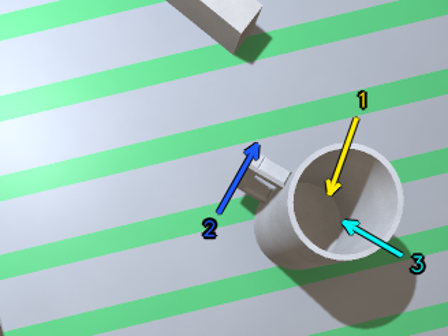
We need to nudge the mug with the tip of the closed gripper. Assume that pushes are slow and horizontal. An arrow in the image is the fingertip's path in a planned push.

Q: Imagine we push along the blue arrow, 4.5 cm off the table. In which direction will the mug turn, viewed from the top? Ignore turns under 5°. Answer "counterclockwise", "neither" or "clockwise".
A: clockwise

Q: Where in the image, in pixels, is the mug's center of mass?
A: (308, 212)

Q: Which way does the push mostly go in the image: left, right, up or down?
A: up

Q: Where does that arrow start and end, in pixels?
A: From (219, 212) to (256, 145)
